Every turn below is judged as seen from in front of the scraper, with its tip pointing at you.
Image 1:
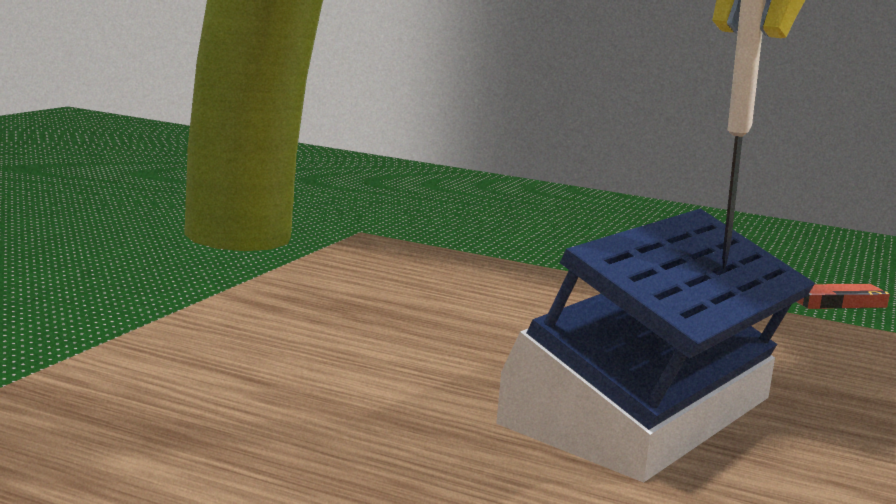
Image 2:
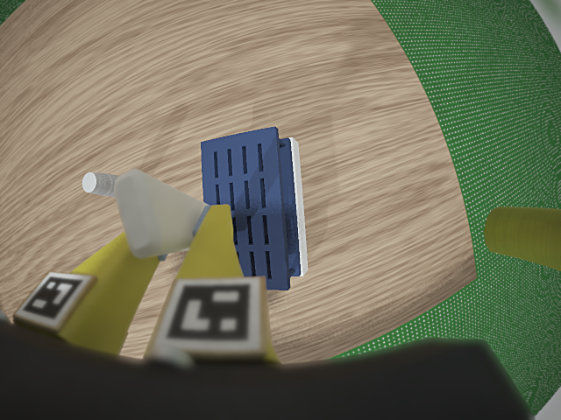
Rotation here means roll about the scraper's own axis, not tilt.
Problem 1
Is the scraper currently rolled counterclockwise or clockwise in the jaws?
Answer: clockwise
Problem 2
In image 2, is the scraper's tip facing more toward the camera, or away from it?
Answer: away
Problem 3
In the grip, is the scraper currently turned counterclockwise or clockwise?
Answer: clockwise
